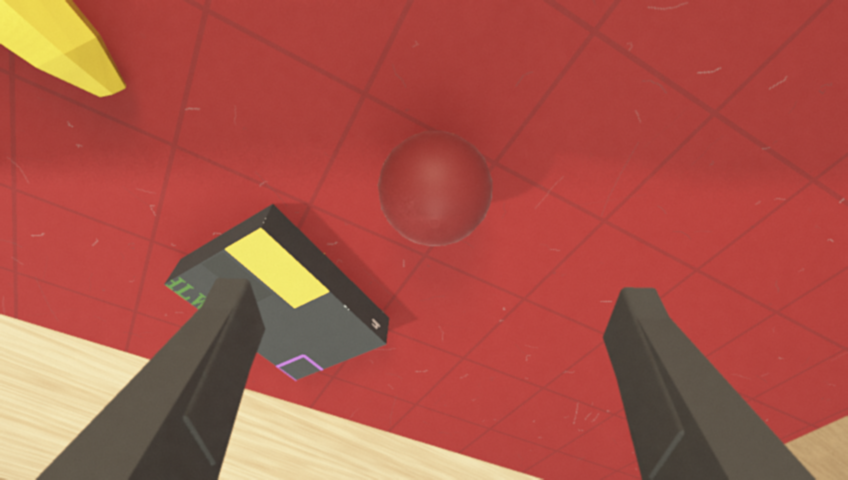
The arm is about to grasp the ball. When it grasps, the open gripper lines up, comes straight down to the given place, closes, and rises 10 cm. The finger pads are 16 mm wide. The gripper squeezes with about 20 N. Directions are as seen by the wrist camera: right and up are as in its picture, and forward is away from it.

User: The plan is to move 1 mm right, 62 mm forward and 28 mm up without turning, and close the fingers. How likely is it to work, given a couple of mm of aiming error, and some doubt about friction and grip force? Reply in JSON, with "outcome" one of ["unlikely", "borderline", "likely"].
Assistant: {"outcome": "likely"}

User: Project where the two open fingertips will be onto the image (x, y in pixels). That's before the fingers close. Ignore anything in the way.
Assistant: (317, 210) and (546, 215)
